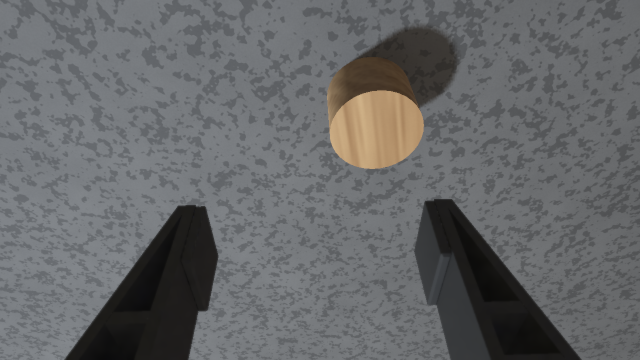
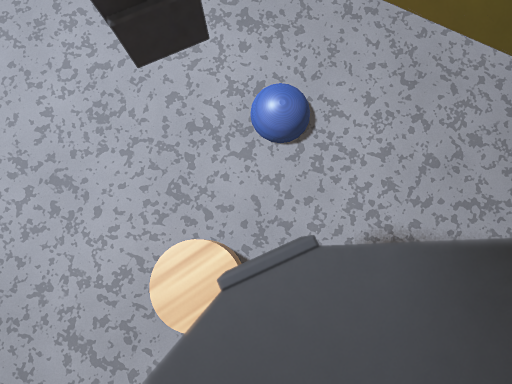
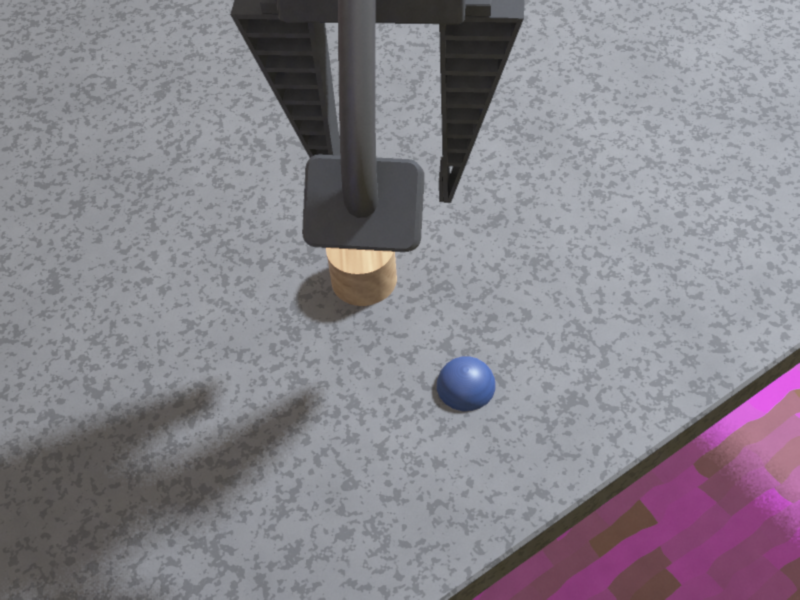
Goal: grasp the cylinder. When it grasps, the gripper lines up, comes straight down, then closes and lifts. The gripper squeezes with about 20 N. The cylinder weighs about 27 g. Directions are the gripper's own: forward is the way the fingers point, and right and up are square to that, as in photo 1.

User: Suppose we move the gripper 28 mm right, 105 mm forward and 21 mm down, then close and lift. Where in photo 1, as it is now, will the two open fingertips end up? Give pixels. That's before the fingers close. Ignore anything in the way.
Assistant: [320, 90] and [427, 88]

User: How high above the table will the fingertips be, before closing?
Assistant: 16 mm

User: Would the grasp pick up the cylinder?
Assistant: Yes

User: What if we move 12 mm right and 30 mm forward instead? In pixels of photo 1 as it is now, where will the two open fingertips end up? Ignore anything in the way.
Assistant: [271, 153] and [439, 149]

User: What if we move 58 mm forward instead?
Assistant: [241, 104] and [384, 101]
